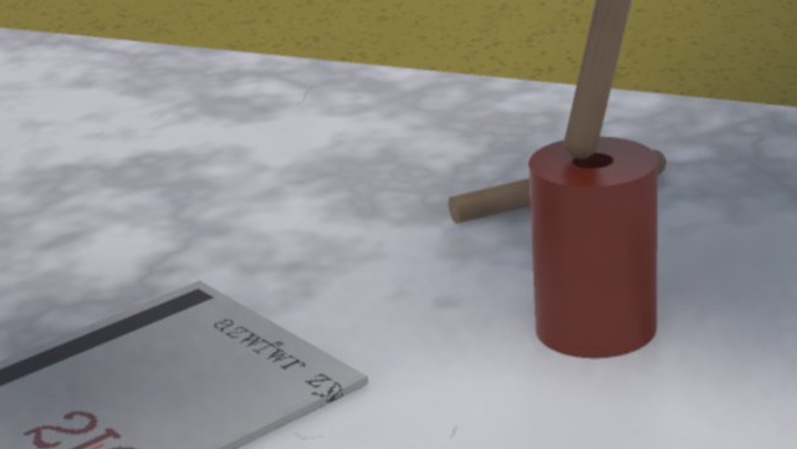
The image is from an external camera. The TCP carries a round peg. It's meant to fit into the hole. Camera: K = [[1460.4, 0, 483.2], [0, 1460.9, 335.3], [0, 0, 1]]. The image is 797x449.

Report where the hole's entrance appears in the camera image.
(593, 160)
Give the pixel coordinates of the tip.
(577, 158)
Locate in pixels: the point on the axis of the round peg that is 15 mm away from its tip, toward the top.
(599, 63)
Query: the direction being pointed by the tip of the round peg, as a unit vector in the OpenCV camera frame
[-0.20, 0.92, 0.34]
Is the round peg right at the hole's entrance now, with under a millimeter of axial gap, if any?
yes
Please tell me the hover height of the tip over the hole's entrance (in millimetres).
0.3
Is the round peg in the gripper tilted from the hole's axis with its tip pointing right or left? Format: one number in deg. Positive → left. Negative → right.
14
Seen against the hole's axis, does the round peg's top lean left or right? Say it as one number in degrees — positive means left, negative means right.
-14
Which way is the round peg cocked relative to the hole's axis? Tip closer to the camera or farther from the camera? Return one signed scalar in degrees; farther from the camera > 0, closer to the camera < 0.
-10
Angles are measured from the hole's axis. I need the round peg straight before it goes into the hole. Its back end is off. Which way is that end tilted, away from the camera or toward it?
Away from the camera.
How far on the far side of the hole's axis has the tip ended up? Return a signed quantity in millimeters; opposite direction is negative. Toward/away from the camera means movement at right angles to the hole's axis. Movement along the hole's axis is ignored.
0.5
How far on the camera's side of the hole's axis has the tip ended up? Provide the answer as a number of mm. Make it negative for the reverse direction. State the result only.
-0.5
